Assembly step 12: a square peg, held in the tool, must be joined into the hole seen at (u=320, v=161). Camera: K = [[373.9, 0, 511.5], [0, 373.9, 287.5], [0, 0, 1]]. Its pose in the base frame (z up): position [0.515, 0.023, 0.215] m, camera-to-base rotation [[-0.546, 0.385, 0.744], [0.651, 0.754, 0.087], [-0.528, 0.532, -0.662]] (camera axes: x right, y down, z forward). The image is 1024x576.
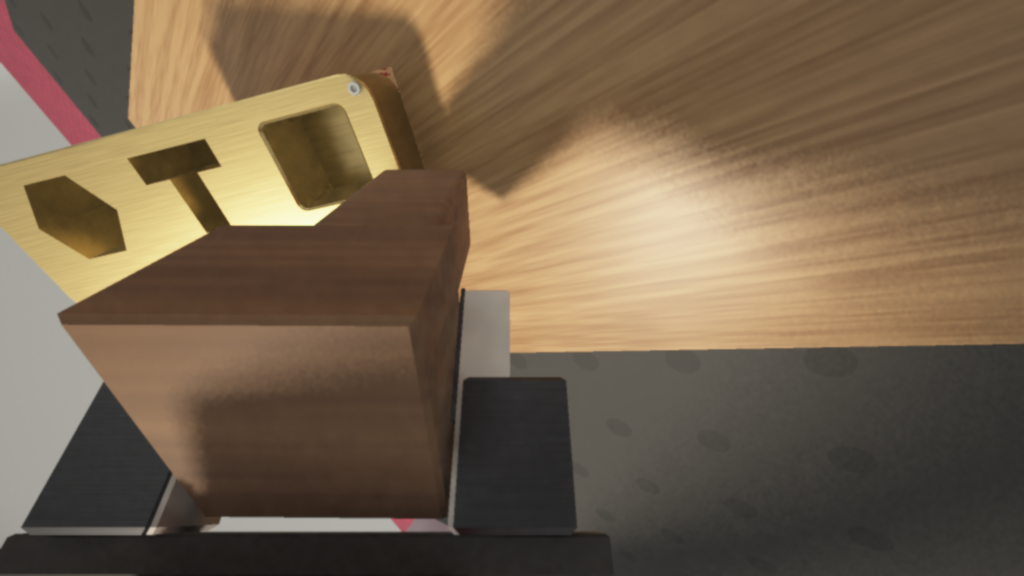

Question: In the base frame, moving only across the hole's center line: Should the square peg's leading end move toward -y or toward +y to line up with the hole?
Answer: -y
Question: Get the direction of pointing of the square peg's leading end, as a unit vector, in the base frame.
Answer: [0.44, -0.30, -0.84]
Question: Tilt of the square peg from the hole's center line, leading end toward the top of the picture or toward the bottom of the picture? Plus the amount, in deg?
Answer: 0°
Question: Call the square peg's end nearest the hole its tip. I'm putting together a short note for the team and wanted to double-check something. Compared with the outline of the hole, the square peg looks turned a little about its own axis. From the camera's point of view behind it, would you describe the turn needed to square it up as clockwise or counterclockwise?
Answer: Counterclockwise
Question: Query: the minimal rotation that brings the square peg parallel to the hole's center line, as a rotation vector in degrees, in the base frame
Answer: [-1, 0, 0]
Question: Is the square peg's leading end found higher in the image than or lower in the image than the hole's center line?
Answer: lower
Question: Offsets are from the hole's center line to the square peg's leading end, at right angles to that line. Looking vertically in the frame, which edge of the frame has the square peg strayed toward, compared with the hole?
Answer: The bottom edge
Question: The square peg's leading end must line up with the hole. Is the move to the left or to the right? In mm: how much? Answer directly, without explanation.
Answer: 41.8 mm left
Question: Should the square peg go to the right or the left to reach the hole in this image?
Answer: The left
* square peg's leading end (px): (428, 210)
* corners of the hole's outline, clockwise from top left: (257, 125), (340, 104), (377, 193), (302, 210)
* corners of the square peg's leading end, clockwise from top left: (380, 169), (466, 169), (470, 248), (394, 247)
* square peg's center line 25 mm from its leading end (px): (413, 234)
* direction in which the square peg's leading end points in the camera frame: [0.01, -0.51, 0.86]
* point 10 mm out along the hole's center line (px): (308, 167)
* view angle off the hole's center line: 28°
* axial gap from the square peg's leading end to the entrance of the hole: 6.8 mm
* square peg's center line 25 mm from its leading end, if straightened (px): (414, 235)
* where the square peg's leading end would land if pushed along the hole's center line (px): (431, 205)
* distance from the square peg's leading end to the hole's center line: 45.5 mm
